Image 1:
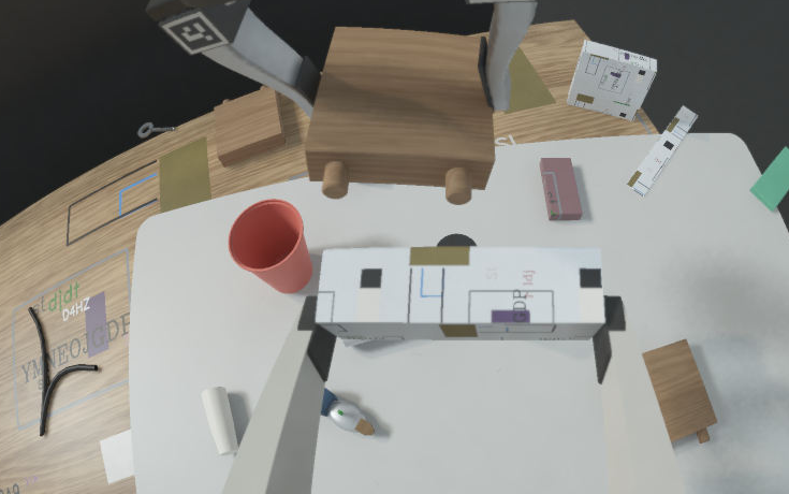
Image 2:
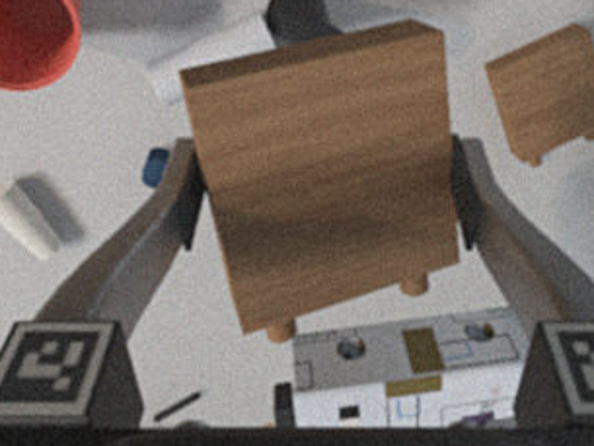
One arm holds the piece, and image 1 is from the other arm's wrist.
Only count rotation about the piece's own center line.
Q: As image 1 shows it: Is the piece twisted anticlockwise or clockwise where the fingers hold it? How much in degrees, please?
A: 19° clockwise
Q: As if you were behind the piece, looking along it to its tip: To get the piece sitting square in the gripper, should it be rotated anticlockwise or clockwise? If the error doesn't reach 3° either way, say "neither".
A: clockwise
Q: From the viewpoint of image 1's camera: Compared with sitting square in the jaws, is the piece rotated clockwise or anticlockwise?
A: clockwise
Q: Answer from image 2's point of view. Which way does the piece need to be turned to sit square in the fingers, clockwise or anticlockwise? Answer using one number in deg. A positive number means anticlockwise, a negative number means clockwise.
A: -19
